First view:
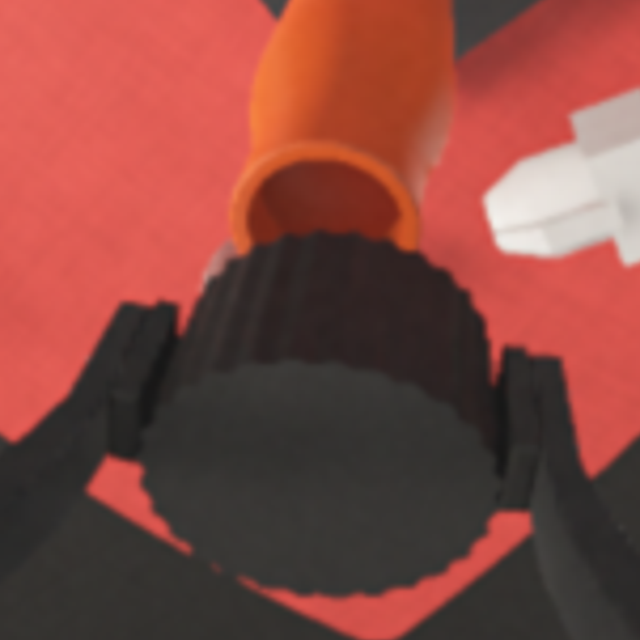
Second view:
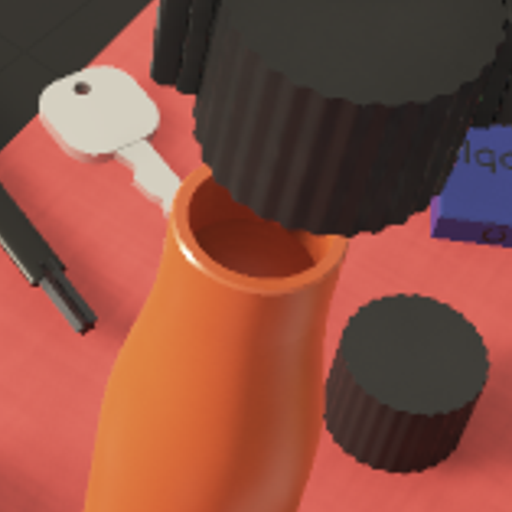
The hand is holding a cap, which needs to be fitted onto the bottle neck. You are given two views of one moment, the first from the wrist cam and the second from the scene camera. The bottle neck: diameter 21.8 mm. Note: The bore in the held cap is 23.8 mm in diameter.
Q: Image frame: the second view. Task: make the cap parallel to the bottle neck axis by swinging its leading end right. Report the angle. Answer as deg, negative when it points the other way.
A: 0.7
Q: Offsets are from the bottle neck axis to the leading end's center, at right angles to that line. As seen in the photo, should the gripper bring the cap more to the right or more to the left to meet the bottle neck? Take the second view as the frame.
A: It should bring it more to the left.
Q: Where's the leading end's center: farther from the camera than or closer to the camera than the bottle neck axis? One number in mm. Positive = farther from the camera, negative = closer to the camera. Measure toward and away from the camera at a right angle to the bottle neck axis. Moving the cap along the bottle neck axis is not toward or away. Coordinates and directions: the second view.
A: -2.9
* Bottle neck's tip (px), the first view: (324, 226)
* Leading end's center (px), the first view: (338, 351)
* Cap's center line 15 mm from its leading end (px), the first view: (323, 444)
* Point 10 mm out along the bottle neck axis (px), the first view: (314, 267)
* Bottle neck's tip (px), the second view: (261, 220)
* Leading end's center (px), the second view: (323, 130)
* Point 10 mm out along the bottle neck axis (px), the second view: (275, 165)
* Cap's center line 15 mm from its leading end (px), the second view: (351, 38)
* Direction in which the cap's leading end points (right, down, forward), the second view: [-0.06, 0.55, 0.83]
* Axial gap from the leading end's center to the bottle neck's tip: 20.7 mm
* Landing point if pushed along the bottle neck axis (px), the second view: (291, 247)
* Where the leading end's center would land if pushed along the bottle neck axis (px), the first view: (354, 257)
